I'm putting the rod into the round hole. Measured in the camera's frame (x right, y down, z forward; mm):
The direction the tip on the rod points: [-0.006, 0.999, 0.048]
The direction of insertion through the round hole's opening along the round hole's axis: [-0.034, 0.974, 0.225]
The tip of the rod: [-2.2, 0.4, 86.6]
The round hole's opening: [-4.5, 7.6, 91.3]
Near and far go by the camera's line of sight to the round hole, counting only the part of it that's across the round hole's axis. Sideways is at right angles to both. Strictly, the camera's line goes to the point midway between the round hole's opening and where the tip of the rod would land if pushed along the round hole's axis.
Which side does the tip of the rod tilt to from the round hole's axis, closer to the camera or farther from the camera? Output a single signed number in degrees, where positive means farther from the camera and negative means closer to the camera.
-10

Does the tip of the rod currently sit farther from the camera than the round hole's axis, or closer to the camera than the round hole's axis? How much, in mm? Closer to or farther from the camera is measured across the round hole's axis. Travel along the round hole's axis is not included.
3.0 mm closer

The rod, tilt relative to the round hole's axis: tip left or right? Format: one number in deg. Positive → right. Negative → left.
+1

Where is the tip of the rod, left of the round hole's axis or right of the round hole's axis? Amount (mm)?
1.9 mm right
